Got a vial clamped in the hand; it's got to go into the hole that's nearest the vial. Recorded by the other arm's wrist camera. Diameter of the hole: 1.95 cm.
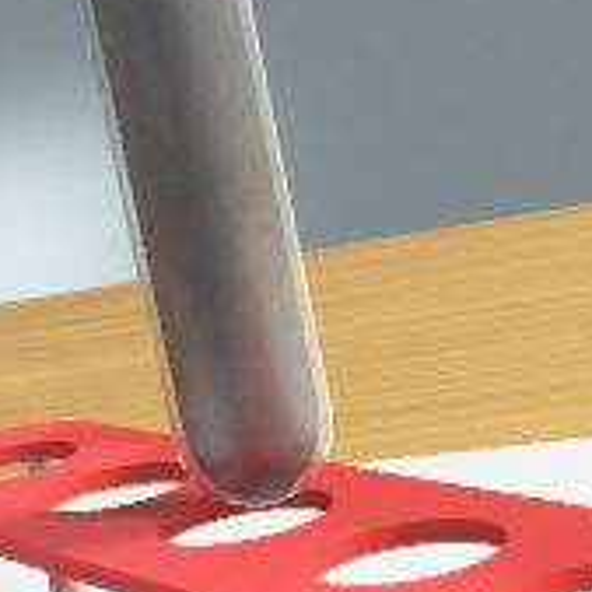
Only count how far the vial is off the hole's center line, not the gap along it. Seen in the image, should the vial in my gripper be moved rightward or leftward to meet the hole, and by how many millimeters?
Leftward, 2.8 mm
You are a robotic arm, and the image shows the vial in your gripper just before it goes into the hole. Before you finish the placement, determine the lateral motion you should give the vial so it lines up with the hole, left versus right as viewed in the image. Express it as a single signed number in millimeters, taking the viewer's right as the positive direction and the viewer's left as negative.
-2.8 mm
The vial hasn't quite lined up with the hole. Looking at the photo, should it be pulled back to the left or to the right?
It should be pulled back to the left.
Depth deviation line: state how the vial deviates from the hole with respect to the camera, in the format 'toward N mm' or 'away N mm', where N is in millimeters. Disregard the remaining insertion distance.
away 3.6 mm
